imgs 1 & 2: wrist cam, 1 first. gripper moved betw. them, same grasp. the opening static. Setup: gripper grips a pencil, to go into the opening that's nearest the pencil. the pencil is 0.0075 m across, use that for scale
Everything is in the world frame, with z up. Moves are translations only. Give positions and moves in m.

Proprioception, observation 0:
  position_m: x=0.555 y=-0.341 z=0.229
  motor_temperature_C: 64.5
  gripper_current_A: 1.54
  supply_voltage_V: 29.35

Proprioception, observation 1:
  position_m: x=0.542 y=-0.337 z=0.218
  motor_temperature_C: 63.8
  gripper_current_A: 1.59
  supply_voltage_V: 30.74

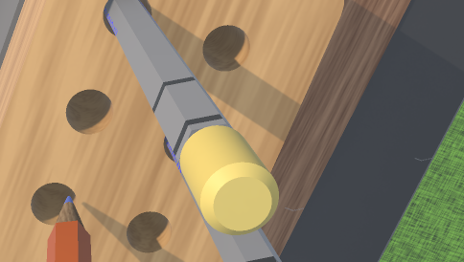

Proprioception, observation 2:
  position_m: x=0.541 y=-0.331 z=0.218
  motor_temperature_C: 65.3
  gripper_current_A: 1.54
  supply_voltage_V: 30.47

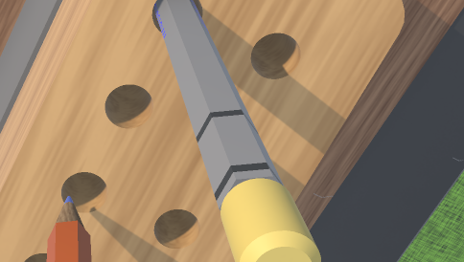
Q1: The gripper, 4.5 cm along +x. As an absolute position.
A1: x=0.586 y=-0.331 z=0.218
